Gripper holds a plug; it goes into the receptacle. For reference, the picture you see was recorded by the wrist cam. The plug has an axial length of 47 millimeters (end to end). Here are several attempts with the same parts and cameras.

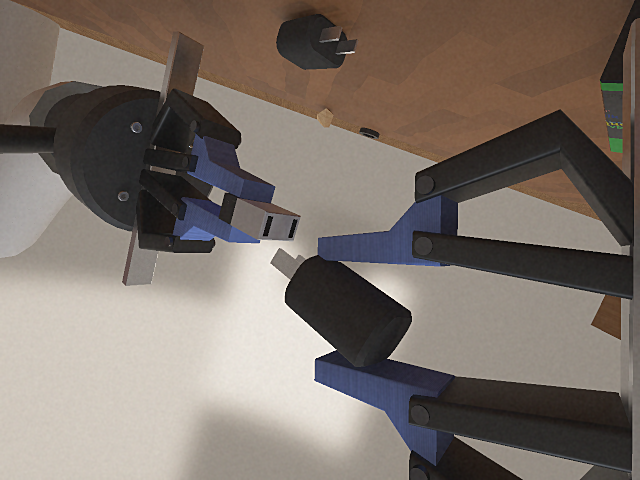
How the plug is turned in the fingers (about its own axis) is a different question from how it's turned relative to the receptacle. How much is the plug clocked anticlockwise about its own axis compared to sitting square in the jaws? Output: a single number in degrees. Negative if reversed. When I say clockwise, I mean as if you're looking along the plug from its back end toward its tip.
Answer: -12
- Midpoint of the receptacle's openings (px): (280, 227)
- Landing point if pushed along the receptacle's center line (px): (280, 255)
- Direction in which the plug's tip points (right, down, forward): [-0.70, -0.48, 0.52]

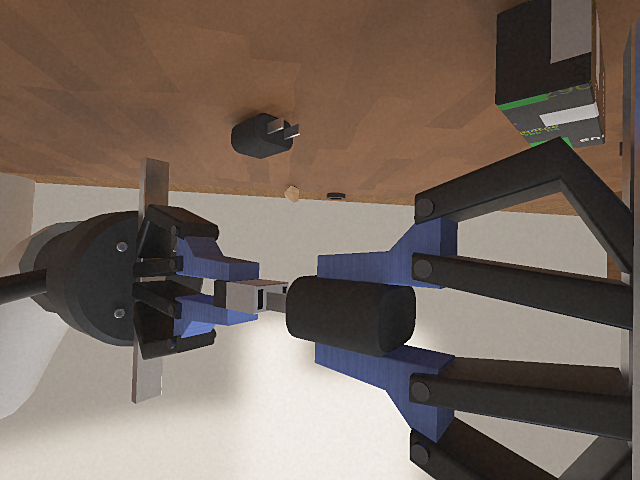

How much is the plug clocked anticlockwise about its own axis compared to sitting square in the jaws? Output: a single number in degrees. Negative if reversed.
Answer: 0
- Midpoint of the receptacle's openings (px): (272, 297)
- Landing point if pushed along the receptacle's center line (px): (272, 297)
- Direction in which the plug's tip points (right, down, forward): [-0.80, -0.01, 0.60]

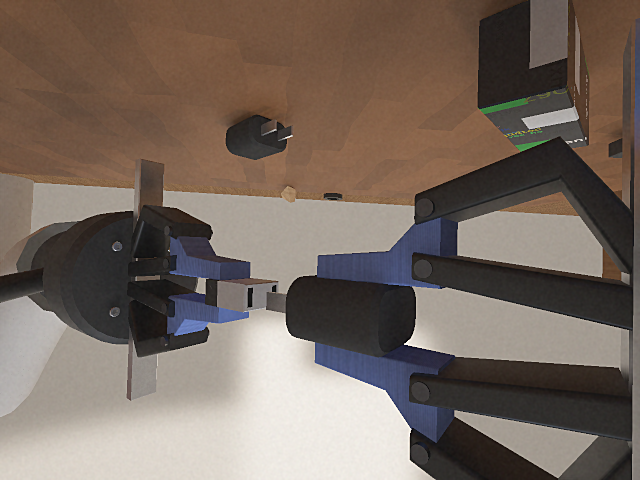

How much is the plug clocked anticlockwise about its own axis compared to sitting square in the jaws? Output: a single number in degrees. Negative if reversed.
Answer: 0
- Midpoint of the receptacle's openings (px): (262, 295)
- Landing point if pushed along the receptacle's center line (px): (262, 295)
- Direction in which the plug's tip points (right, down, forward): [-0.80, -0.01, 0.60]

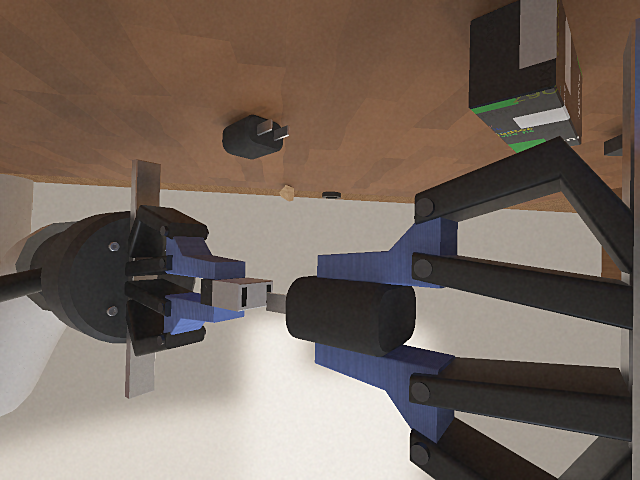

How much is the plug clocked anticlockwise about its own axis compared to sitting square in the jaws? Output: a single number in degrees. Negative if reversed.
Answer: 0
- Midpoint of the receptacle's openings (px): (256, 295)
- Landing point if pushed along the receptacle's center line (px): (257, 295)
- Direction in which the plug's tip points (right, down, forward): [-0.80, 0.00, 0.60]

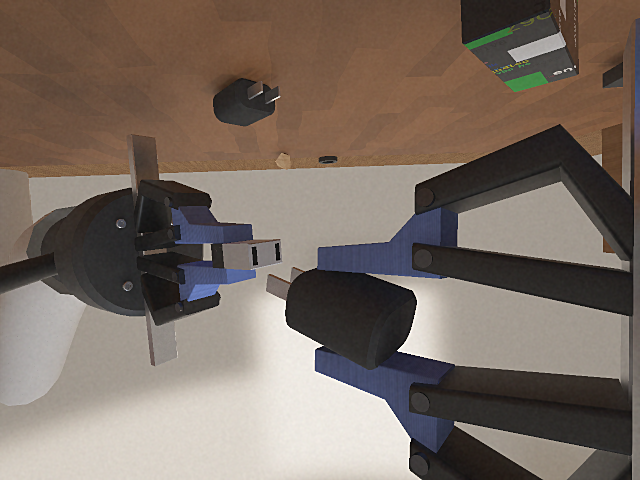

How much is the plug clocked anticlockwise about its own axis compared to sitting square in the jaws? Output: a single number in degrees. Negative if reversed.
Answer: 9
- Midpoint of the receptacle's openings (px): (266, 253)
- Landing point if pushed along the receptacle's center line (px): (256, 276)
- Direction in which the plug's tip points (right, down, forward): [-0.79, -0.26, 0.55]

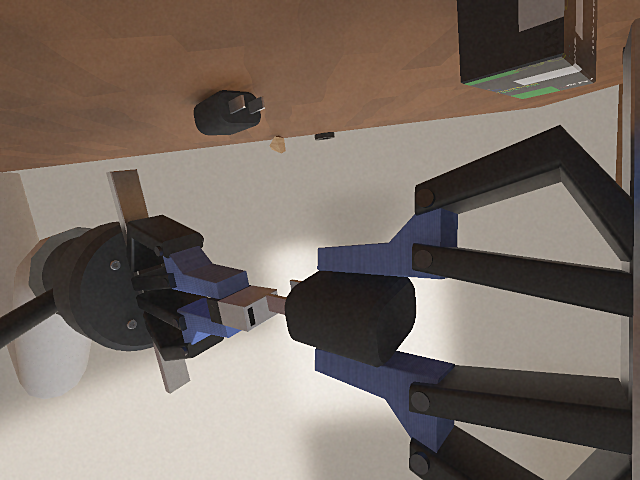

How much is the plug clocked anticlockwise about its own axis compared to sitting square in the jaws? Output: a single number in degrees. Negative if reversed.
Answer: 20
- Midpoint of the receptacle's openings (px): (263, 309)
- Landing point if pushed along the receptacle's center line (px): (261, 291)
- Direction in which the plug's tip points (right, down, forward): [-0.79, -0.06, 0.61]

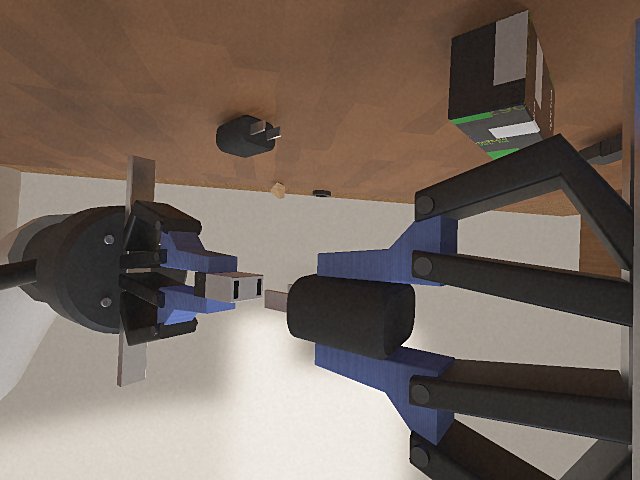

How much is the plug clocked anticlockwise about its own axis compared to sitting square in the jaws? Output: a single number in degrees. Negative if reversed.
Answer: 4
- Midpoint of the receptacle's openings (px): (248, 288)
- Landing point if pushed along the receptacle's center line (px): (238, 288)
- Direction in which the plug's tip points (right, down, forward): [-0.84, -0.06, 0.55]

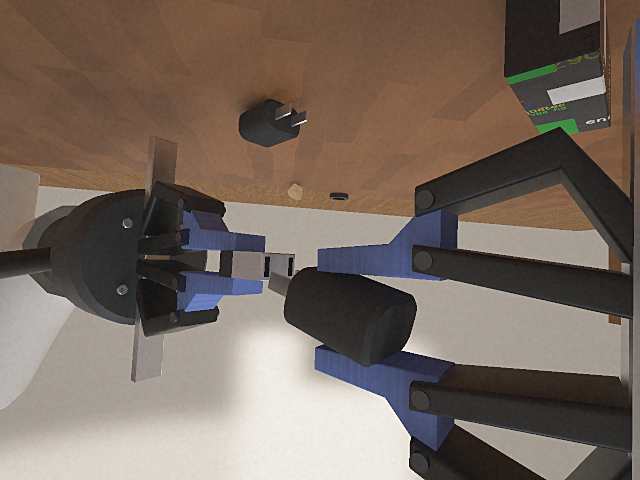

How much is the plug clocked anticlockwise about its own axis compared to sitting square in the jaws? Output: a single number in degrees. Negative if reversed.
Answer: 0
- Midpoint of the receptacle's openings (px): (279, 266)
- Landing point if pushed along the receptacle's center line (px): (278, 277)
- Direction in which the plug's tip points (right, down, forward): [-0.75, -0.25, 0.61]
